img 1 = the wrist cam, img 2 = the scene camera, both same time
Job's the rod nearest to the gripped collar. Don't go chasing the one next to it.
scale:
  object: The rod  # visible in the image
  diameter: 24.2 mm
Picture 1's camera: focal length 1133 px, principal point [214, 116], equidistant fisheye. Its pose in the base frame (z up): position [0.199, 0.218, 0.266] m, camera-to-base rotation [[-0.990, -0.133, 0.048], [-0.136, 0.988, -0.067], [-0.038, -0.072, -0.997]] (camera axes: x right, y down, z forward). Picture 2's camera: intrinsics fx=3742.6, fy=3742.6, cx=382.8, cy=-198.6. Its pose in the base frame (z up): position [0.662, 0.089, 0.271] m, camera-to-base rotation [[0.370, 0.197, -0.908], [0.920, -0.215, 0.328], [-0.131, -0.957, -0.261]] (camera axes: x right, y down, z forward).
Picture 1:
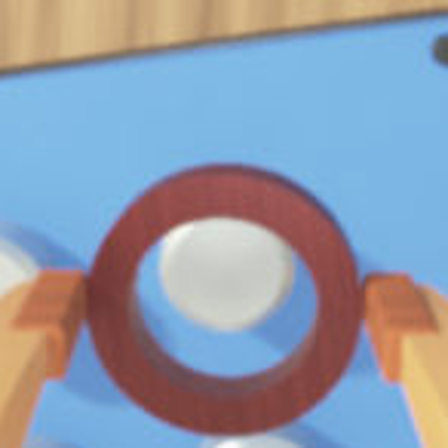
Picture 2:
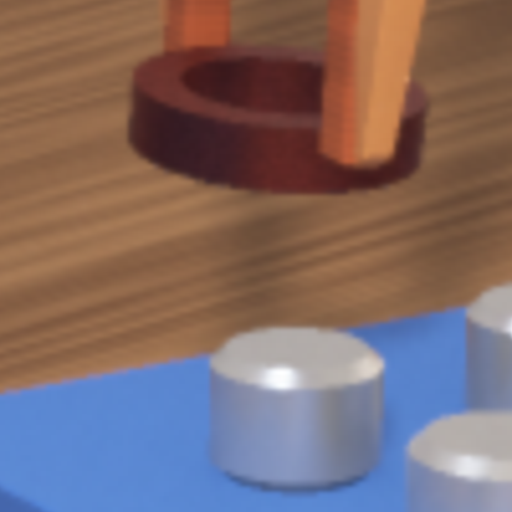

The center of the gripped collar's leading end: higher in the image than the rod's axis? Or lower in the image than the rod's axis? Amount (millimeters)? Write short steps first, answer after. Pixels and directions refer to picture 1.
Leading end at [227, 292], rod at [227, 270]
Gap along the axis ≈ 28.6 mm
Pushed straight on, it lands at [227, 247]
Its miss has a component of 23.4 px toward the top of the picture
Scale that way ≈ 5.47 px/mm
Offset = 23.4 / 5.47 = 4.3 mm
=> Higher, 4.3 mm
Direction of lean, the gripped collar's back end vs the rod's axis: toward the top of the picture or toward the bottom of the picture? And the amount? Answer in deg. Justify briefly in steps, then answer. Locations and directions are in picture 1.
Leading end at [227, 292]
10 mm back along its center line: [222, 313]
If it were straight, that would be at [227, 311]
The difference has a component of 1.8 px toward the bottom of the picture
At about 6.65 px/mm, that's 1.8 / 6.65 = 0.3 mm
Its back end leans asin(0.3 / 10) = 2° that way, so its leading end points toward the top of the picture
=> Down, 2°
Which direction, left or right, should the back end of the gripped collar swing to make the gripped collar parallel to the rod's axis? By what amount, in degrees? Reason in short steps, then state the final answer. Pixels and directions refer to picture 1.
Leading end at [227, 292]
10 mm back along its center line: [222, 313]
If it were straight, that would be at [227, 311]
The difference has a component of 5.4 px left
At about 6.99 px/mm, that's 5.4 / 6.99 = 0.8 mm
Its back end leans asin(0.8 / 10) = 5° that way, so its leading end points right
=> Right, 5°
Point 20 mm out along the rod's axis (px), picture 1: [227, 302]
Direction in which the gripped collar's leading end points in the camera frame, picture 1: [0.09, -0.15, 0.98]
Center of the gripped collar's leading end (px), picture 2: [274, 149]
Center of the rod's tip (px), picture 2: [297, 348]
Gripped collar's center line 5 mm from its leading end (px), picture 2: [277, 114]
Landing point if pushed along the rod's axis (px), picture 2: [269, 352]
